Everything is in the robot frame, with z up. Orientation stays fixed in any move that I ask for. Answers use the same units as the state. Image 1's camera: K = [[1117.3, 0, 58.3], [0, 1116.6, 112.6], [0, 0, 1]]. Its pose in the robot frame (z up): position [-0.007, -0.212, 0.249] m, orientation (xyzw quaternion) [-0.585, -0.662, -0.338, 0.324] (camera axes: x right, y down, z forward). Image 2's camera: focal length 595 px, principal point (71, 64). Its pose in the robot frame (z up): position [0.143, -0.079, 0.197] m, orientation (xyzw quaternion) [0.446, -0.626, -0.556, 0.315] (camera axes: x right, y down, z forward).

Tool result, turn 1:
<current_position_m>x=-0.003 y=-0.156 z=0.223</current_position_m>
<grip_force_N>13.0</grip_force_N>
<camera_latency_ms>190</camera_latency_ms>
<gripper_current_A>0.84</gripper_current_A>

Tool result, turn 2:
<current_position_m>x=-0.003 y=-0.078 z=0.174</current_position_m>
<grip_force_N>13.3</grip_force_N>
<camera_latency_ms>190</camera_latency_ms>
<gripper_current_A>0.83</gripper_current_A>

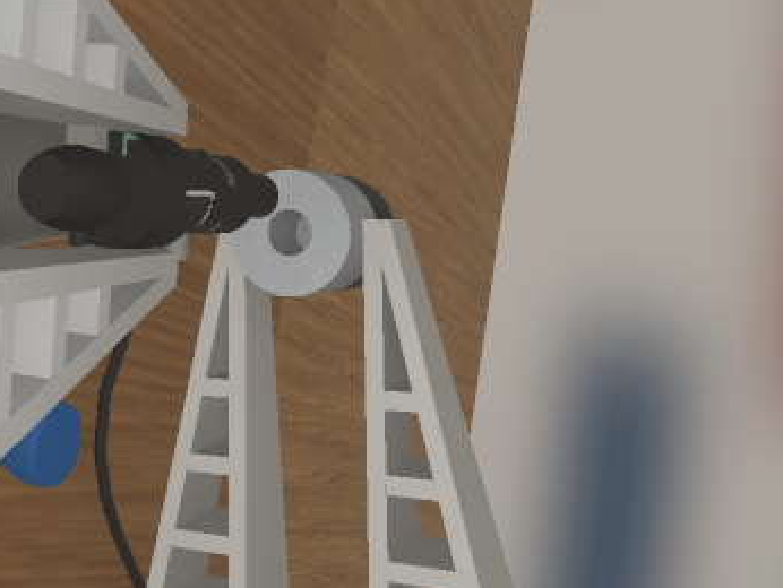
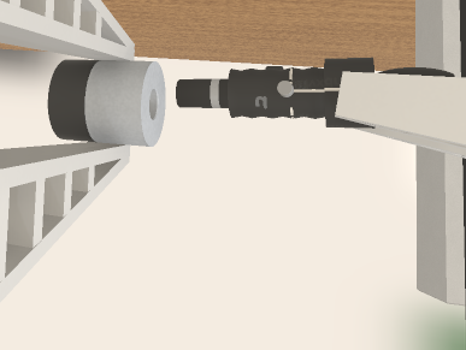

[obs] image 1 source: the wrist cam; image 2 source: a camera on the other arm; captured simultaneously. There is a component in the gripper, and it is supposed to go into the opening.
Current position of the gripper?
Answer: x=-0.003 y=-0.078 z=0.174

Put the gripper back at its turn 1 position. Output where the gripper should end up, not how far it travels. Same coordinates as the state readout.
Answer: x=-0.003 y=-0.156 z=0.223

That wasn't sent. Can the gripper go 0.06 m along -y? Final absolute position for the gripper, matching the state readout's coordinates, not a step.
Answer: x=-0.003 y=-0.138 z=0.174

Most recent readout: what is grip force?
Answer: 13.3 N
